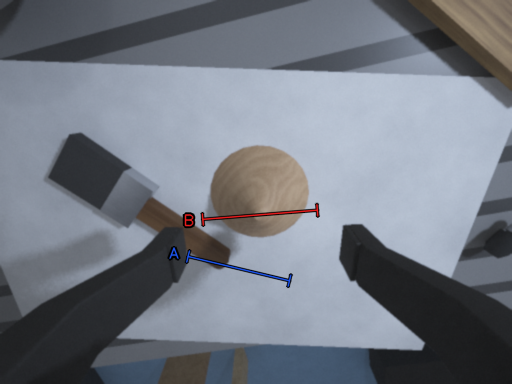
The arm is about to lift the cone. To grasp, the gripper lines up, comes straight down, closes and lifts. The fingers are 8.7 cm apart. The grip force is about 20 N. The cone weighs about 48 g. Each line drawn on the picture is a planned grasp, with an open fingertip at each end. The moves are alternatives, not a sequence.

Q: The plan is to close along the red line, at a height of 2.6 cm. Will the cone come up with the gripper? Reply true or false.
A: false

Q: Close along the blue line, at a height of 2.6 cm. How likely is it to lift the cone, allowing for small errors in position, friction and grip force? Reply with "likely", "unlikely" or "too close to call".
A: unlikely
